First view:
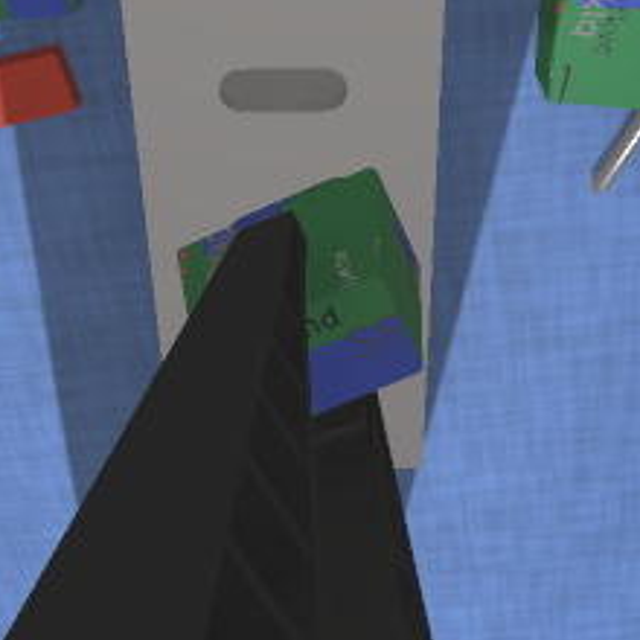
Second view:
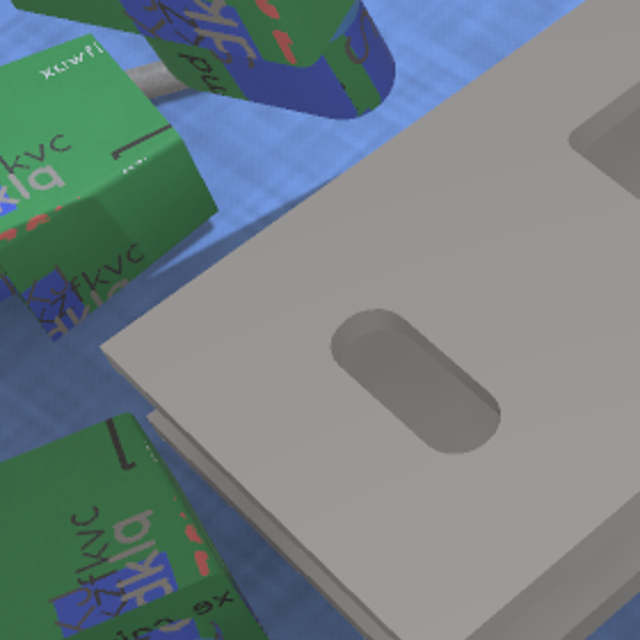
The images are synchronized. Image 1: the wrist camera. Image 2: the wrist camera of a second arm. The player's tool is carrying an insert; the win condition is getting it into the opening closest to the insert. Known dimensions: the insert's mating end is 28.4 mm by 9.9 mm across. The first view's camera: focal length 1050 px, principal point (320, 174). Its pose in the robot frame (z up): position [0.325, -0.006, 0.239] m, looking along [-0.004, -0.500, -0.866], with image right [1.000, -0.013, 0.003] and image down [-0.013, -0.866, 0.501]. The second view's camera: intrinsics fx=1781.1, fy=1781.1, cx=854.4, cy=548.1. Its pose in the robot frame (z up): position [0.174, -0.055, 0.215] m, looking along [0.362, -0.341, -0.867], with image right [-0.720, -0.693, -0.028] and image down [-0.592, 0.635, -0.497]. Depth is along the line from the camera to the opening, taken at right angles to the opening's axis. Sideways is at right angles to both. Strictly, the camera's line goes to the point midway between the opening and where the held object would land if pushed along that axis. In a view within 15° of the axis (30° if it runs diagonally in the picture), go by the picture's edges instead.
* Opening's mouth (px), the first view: (283, 90)
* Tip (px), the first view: (295, 219)
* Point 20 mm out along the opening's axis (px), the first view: (280, 131)
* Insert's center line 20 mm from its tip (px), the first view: (300, 269)
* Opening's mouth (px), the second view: (414, 379)
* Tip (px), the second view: (284, 71)
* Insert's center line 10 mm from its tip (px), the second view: (242, 5)
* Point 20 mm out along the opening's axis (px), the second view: (375, 285)
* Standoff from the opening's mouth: 52.8 mm
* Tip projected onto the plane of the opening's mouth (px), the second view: (405, 358)
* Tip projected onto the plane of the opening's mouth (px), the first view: (299, 95)
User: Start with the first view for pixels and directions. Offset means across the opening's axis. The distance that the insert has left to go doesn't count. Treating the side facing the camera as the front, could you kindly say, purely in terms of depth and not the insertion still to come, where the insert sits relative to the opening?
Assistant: Behind it
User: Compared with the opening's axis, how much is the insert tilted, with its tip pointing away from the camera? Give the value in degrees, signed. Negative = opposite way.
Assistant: 7
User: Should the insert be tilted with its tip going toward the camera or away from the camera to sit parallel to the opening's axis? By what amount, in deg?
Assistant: Toward, 7°
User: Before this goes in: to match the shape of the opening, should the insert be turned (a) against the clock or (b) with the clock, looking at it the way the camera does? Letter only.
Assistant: b
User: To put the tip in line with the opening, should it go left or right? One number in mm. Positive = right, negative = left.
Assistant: -3.7
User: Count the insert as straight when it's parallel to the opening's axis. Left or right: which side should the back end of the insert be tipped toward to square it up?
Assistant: Left
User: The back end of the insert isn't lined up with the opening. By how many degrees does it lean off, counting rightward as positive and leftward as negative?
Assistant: +3°
